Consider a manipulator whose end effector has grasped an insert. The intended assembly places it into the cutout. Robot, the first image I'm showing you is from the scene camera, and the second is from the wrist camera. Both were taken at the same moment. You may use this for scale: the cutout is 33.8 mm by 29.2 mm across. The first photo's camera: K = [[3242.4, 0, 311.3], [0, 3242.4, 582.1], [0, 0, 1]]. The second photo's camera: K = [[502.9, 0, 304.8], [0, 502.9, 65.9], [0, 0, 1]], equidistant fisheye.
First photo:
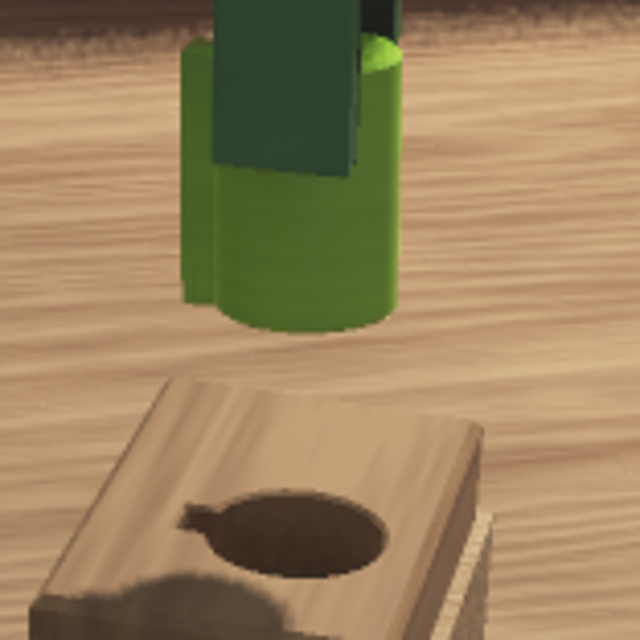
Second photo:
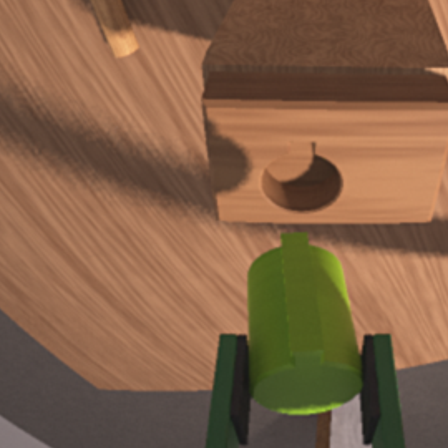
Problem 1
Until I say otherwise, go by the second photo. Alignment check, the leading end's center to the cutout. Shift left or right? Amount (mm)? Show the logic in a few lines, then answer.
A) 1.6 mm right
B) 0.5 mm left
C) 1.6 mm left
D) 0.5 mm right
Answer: Leading end at x=294, y=274, cutout at x=301, y=184
Gap along the axis ≈ 40.9 mm
Pushed straight in, it lands at x=296, y=184
Its miss has a component of 4.5 px left
Scale that way ≈ 2.77 px/mm
Offset = 4.5 / 2.77 = 1.6 mm
So: A
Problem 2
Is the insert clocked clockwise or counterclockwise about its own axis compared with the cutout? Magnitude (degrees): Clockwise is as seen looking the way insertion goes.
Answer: Counterclockwise, 1 deg
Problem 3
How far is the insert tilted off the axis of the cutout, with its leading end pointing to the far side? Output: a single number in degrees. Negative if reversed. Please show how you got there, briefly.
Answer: Leading end at x=294, y=274
30 mm back along its center line: x=304, y=357
If it were straight, that would be at x=293, y=360
The difference has a component of 3.3 px to the near side
At about 1.67 px/mm, that's 3.3 / 1.67 = 2.0 mm
Its back end leans asin(2.0 / 30) = 4° that way, so its leading end points to the far side
So: 4
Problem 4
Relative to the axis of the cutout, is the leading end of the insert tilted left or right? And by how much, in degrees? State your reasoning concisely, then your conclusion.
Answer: Leading end at x=294, y=274
30 mm back along its center line: x=304, y=357
If it were straight, that would be at x=293, y=360
The difference has a component of 10.8 px right
At about 3.83 px/mm, that's 10.8 / 3.83 = 2.8 mm
Its back end leans asin(2.8 / 30) = 5° that way, so its leading end points left
So: Left, 5 deg
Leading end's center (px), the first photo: x=305, y=306
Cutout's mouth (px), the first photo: x=295, y=532
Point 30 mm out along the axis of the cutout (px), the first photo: x=305, y=365
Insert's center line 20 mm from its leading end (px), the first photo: x=306, y=182
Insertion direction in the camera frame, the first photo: [-0.05, 0.87, 0.48]
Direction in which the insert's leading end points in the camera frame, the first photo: [-0.01, 0.92, 0.39]
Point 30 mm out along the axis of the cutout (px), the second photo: x=300, y=247
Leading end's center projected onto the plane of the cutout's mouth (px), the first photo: x=292, y=537
